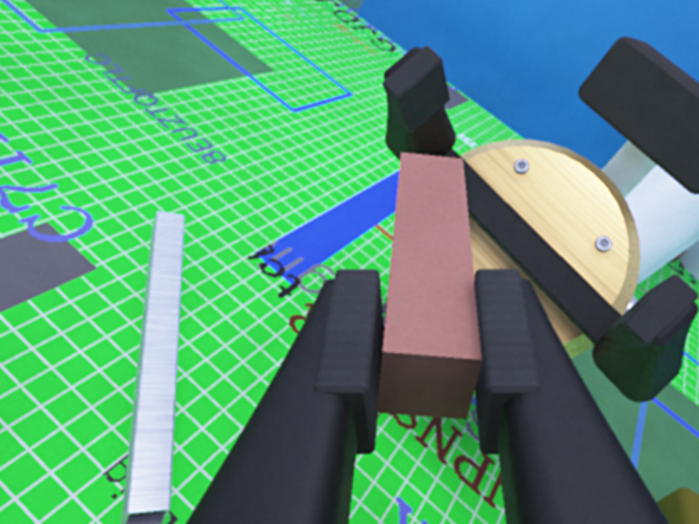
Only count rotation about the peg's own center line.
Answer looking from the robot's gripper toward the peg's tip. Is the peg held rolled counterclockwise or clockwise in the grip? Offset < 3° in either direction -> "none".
Clockwise
